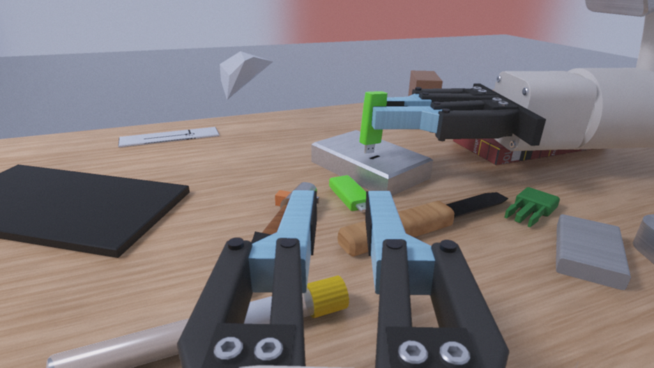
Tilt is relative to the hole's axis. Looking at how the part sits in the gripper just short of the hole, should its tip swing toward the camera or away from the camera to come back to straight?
Its tip should swing 4° away from the camera.
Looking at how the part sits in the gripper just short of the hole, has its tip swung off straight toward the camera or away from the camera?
Its tip has swung 4° toward the camera.
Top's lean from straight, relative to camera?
4° away from the camera.
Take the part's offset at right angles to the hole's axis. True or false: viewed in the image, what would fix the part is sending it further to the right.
True
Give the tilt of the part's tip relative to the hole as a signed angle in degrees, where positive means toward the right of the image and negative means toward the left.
-3°
